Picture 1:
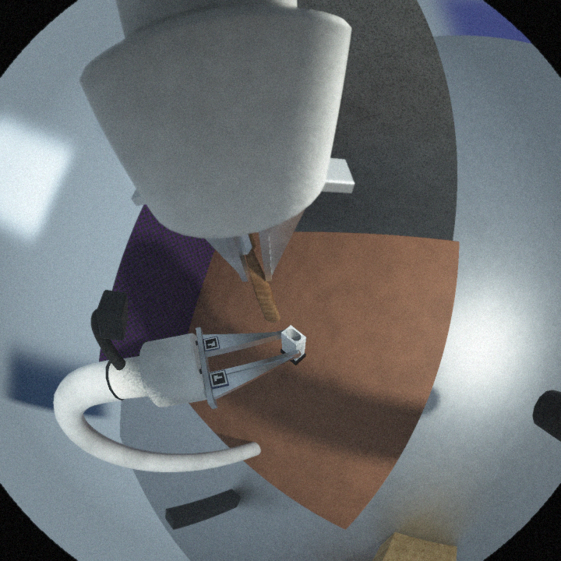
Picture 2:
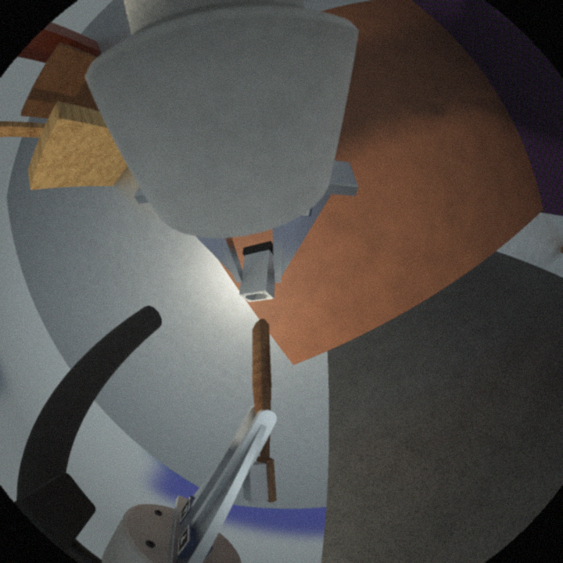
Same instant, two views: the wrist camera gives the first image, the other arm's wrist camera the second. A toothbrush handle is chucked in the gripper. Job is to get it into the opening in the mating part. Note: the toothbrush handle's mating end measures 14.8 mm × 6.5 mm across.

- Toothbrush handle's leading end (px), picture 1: (273, 320)
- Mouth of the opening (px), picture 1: (293, 334)
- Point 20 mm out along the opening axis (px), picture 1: (293, 323)
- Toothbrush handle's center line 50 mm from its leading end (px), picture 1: (259, 281)
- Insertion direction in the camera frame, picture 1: [0.04, 0.75, 0.66]
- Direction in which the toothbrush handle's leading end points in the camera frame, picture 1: [0.20, 0.75, 0.62]
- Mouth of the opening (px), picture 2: (256, 296)
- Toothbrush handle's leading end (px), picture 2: (260, 321)
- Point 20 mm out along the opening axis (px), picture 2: (254, 322)
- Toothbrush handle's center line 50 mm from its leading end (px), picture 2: (262, 403)
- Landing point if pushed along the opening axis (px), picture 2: (263, 286)
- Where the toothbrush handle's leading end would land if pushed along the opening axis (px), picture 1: (275, 335)
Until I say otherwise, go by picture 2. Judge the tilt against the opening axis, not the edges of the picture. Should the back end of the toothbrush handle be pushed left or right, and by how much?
Left, 4°
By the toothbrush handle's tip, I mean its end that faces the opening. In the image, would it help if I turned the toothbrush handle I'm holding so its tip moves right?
Yes
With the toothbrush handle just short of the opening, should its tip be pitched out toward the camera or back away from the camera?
Out toward the camera
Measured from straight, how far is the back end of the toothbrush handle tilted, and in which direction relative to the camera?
9°, toward the camera
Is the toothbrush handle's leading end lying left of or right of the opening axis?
Right
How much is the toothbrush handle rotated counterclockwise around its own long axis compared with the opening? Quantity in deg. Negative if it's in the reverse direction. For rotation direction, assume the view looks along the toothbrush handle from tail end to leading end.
34
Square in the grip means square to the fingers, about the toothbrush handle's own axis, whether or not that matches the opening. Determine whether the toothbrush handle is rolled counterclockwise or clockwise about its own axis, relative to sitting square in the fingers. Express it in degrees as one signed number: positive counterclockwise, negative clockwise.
-14
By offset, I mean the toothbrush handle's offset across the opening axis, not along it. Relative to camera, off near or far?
Near
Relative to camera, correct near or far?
Far
